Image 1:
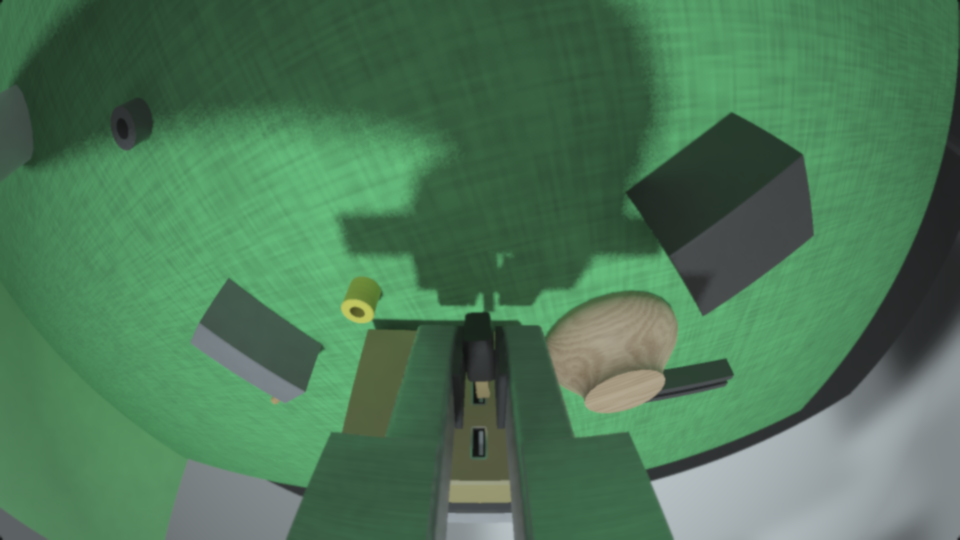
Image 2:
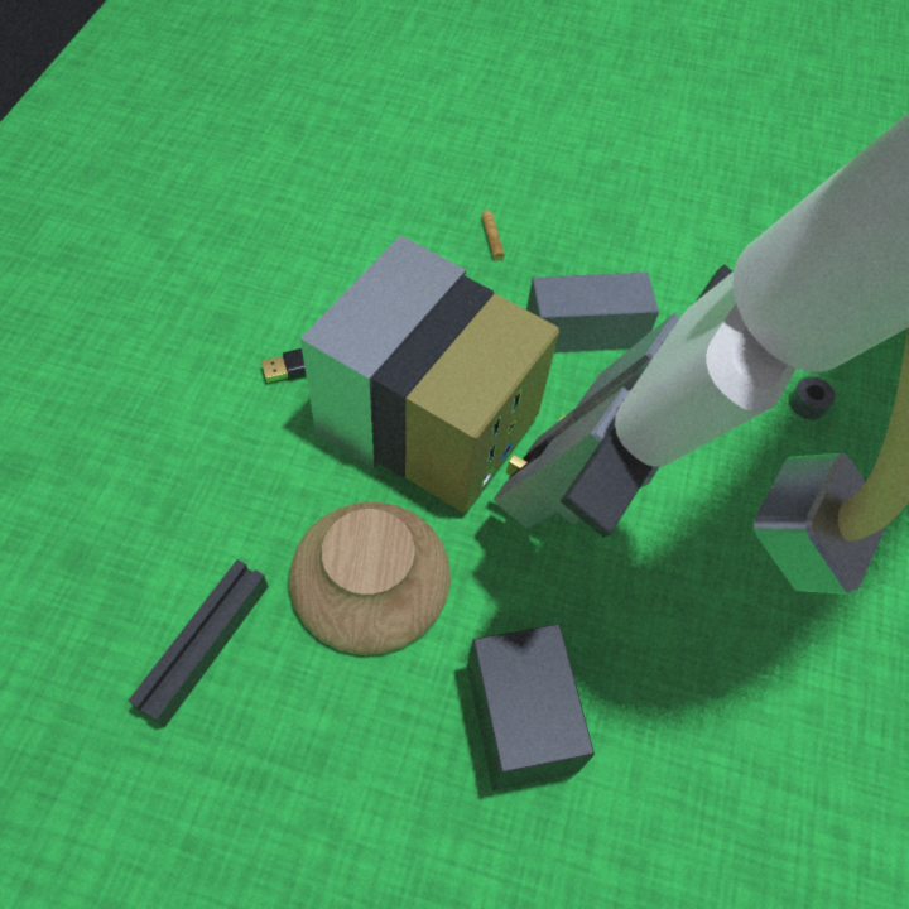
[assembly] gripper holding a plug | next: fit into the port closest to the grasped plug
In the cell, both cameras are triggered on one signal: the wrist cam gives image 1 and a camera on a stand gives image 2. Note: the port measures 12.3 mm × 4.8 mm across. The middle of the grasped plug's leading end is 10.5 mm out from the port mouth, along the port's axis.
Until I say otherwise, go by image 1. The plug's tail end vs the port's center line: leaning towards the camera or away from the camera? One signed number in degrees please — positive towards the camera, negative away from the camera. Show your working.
Tip at (483, 384)
30 mm back along its center line: (477, 330)
If it were straight, that would be at (484, 335)
The difference has a component of 4.7 px away from the camera
At about 2.49 px/mm, that's 4.7 / 2.49 = 1.9 mm
Its tail end leans asin(1.9 / 30) = 4° that way, so its tip points towards the camera
=> -4
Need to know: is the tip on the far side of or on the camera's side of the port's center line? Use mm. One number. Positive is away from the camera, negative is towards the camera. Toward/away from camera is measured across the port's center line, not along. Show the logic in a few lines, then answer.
Image 1: tip at (483, 384), port at (478, 390)
Image 2: tip at (509, 463), port at (491, 453)
Let g be the gap along the axis, d the offset away from image 1's camera, and s the offset to the right in image 1
s ≈ 1.8 mm
In image 1 it looks 2.3 mm out along the axis: 0.49 g + 0.87 d - 0.01 s = 2.3
In image 2 it looks 9.5 mm out along the axis: 0.98 g + 0.18 d - 0.1 s = 9.5
Solving: g = 10.5 mm, d = -3.2 mm
=> -3.2
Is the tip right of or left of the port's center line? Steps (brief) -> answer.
Tip at (483, 384), port at (478, 390)
Gap along the axis ≈ 10.5 mm
Pushed straight in, it lands at (483, 397)
Its miss has a component of 4.4 px right
Scale that way ≈ 2.49 px/mm
Offset = 4.4 / 2.49 = 1.8 mm
=> right
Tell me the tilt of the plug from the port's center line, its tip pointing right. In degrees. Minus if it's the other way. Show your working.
Tip at (483, 384)
30 mm back along its center line: (477, 330)
If it were straight, that would be at (484, 335)
The difference has a component of 6.5 px left
At about 3.23 px/mm, that's 6.5 / 3.23 = 2.0 mm
Its tail end leans asin(2.0 / 30) = 4° that way, so its tip points right
=> 4
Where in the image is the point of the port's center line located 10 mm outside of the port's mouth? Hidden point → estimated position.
(478, 378)
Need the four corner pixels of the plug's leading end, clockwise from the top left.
(477, 372), (489, 371), (489, 397), (477, 398)
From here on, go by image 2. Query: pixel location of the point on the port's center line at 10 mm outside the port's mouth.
(509, 464)
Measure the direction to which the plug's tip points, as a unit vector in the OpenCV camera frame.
[-0.86, -0.48, 0.16]
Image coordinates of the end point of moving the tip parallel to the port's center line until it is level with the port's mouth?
(490, 452)
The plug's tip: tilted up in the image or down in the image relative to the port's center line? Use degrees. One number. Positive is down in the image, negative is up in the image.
2
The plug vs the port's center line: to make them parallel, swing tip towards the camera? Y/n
no
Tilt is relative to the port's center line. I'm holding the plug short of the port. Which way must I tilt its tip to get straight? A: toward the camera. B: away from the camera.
B
